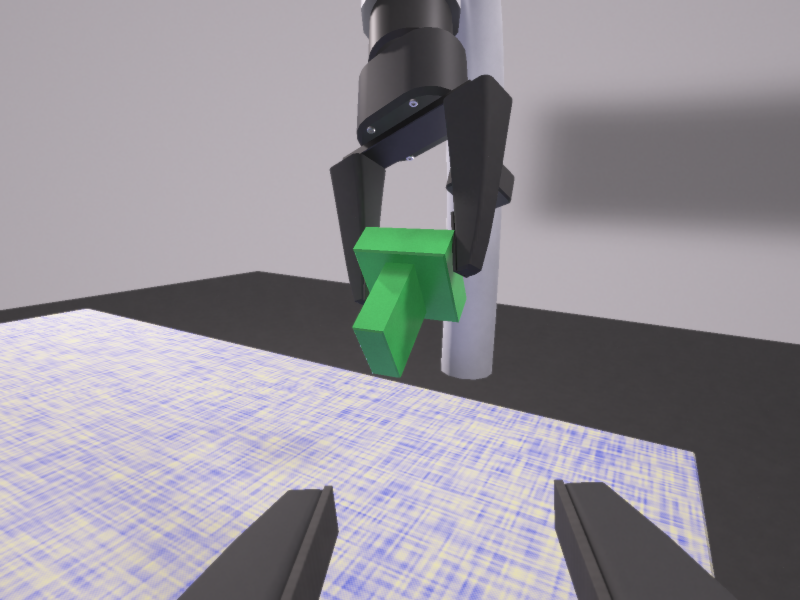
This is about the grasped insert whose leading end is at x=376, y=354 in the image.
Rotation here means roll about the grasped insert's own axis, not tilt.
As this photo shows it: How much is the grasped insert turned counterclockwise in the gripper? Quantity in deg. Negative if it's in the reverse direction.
-25
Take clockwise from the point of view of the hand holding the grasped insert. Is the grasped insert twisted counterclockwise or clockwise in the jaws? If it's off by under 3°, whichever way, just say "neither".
counterclockwise
